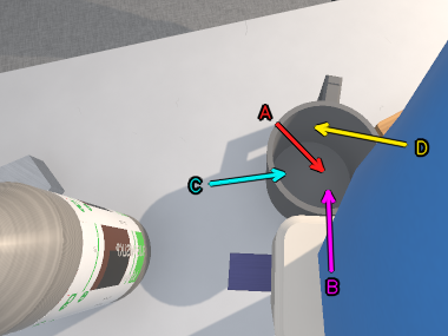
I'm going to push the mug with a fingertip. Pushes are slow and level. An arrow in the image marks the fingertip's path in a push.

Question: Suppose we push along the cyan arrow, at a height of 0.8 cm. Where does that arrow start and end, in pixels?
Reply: From (210, 183) to (283, 173)

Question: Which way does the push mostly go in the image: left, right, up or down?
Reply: right

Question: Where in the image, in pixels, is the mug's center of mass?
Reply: (316, 163)

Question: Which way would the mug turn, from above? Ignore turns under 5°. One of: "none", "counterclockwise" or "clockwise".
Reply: none
